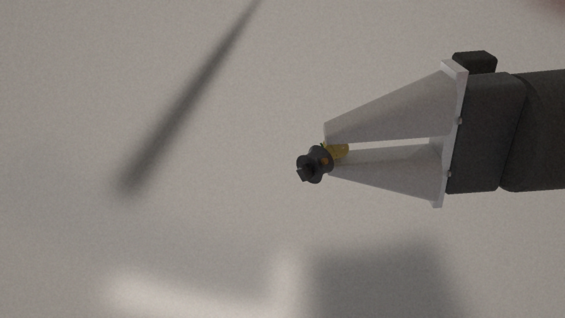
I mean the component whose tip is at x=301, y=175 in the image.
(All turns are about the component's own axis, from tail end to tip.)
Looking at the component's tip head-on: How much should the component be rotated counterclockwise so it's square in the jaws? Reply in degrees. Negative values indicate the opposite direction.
-32
